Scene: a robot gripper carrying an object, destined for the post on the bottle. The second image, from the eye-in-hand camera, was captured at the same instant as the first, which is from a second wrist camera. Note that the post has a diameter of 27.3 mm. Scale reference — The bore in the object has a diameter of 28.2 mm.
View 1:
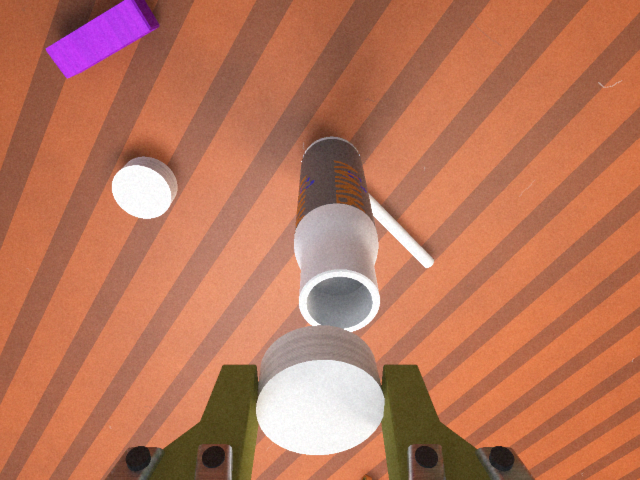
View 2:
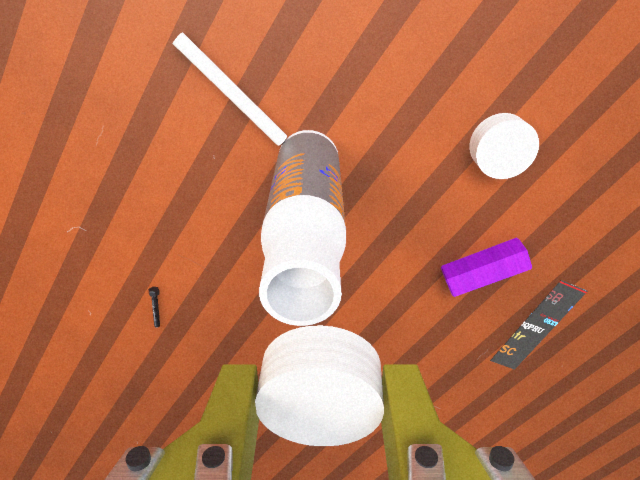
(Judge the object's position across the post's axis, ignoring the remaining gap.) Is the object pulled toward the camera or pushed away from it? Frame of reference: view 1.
pulled

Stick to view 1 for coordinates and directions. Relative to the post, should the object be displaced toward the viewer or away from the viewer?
Away from the viewer

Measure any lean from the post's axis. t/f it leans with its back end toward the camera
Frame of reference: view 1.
true

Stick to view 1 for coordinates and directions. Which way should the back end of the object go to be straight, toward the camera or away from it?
Away from the camera, by 4.6°.

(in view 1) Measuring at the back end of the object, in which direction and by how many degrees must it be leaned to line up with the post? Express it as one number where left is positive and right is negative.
+3.0°

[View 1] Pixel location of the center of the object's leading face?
x=318, y=372

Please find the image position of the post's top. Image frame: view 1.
x=339, y=303

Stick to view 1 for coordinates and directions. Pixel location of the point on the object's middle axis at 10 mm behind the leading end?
x=320, y=399

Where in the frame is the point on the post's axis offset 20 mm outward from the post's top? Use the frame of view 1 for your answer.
x=341, y=346

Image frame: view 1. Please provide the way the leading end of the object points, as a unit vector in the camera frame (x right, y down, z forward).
[-0.05, -0.44, 0.90]

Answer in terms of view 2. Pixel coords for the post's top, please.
x=300, y=295

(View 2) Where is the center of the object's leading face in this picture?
x=321, y=366

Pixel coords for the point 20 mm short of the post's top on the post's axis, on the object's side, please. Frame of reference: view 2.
x=297, y=337

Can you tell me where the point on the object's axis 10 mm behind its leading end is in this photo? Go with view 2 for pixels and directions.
x=319, y=397

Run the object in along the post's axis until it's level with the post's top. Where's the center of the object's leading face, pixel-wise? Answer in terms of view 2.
x=321, y=296

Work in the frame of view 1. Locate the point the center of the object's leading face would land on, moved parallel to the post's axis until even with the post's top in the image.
x=318, y=302
